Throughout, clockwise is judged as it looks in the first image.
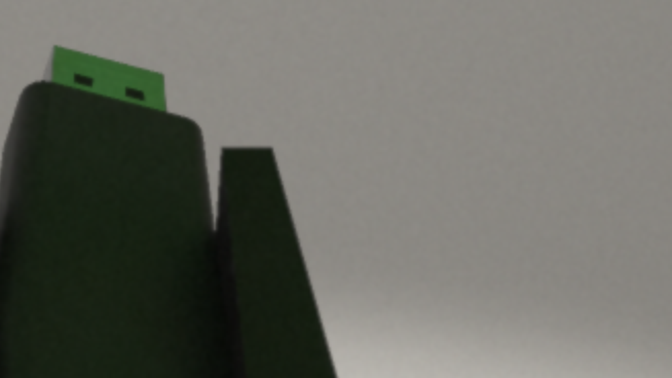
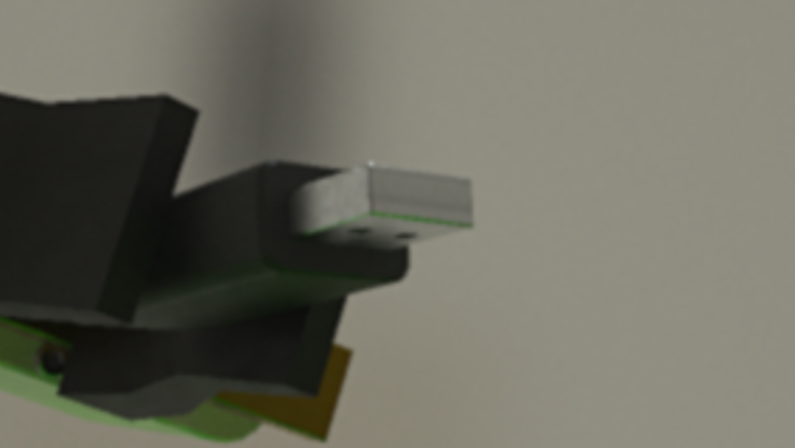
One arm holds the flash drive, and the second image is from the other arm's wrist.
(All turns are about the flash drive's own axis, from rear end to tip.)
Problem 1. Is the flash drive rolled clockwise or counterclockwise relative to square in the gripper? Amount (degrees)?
Clockwise, 16 degrees
